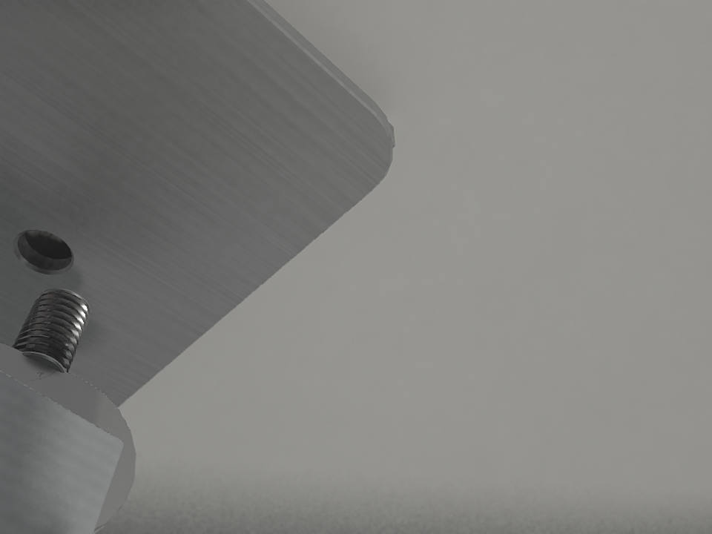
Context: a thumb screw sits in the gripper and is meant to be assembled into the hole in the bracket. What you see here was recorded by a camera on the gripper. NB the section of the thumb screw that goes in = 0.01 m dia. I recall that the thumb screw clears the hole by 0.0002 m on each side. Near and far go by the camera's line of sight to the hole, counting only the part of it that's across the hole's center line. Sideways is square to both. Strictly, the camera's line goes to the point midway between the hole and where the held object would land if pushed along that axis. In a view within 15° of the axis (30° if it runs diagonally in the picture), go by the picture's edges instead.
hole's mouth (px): (43, 253)
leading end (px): (64, 306)
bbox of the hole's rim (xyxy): [16, 232, 70, 272]
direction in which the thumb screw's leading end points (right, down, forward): [-0.06, -0.63, 0.77]
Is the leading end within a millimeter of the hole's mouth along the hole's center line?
no
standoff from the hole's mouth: 11.6 mm
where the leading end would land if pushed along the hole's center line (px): (84, 266)
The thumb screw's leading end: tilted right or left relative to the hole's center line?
left
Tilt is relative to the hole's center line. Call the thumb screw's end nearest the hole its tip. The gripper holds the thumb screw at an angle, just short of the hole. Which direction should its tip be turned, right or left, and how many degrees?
Right, 2 degrees
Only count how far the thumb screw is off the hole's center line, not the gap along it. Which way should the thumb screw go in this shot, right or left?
It should go left.
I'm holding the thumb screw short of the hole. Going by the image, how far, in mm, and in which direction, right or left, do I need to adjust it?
7.8 mm, left
